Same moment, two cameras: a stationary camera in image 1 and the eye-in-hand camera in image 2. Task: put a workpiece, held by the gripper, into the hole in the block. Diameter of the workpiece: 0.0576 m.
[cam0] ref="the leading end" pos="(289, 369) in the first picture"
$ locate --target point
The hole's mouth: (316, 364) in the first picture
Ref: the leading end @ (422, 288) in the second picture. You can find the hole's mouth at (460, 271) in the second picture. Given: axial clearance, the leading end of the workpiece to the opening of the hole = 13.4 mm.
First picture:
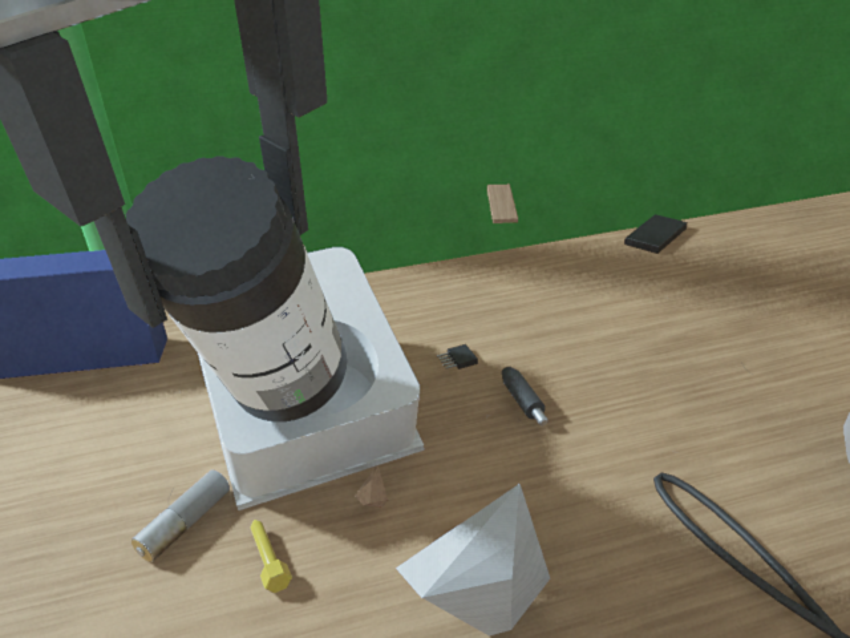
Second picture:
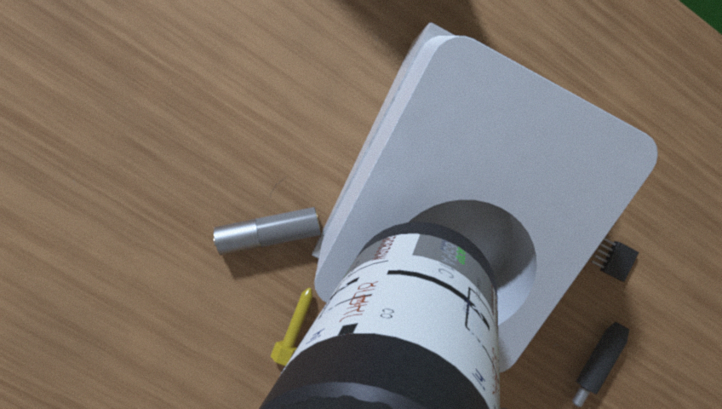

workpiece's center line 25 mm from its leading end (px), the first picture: (274, 342)
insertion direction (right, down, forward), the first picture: [-0.07, 0.67, 0.74]
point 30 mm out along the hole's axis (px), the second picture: (476, 308)
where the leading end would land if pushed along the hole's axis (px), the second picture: (418, 273)
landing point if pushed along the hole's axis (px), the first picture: (291, 385)
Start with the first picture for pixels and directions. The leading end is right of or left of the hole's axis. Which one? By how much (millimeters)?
13 mm left
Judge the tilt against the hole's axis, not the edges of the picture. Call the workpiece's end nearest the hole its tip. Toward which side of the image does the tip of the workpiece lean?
Right
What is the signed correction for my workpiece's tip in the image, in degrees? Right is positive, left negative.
-12°
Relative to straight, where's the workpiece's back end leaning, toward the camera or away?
It's leaning toward the camera.
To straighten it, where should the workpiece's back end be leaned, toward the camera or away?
It should be leaned away from the camera.
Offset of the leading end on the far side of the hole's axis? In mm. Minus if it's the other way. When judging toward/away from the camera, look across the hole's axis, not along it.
-12
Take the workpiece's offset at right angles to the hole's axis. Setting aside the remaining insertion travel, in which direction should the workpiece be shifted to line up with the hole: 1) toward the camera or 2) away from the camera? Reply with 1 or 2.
2
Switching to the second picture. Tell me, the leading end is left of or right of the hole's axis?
left
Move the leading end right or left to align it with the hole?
right
